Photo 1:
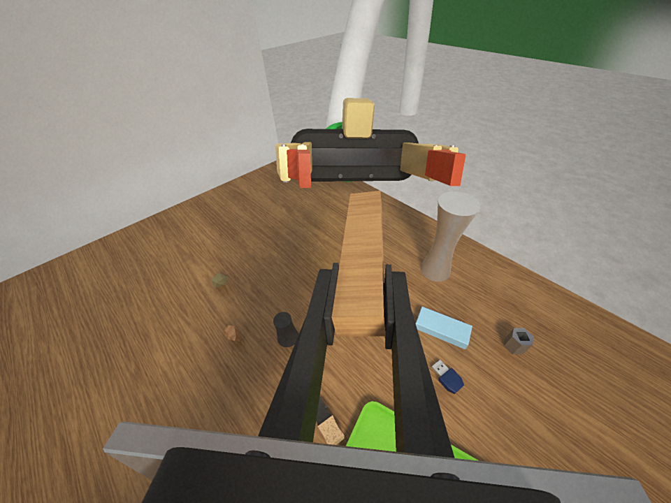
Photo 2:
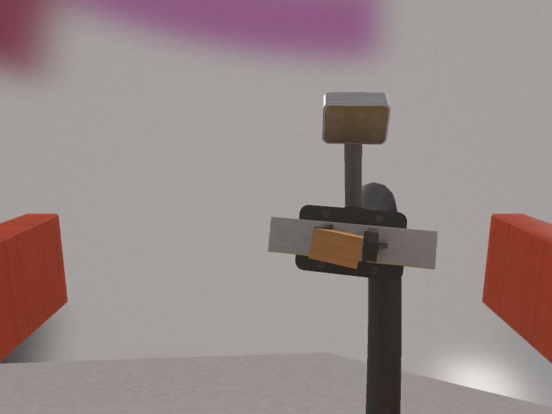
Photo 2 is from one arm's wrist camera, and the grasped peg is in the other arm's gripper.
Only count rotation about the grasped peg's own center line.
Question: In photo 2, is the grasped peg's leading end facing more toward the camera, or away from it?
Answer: toward
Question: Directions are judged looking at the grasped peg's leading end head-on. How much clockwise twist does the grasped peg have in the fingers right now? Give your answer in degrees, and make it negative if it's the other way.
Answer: 7
